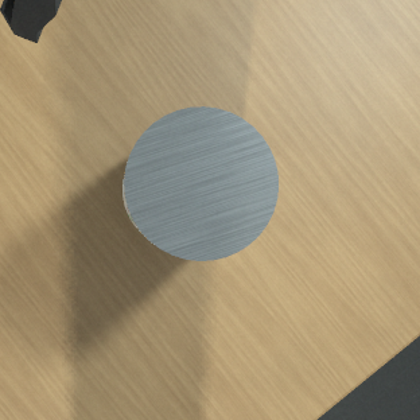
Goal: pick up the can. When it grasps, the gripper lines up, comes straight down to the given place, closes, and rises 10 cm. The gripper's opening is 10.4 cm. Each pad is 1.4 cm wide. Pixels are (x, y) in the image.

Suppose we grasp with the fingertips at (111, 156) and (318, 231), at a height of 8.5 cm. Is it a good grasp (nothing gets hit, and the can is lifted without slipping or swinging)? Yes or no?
Yes
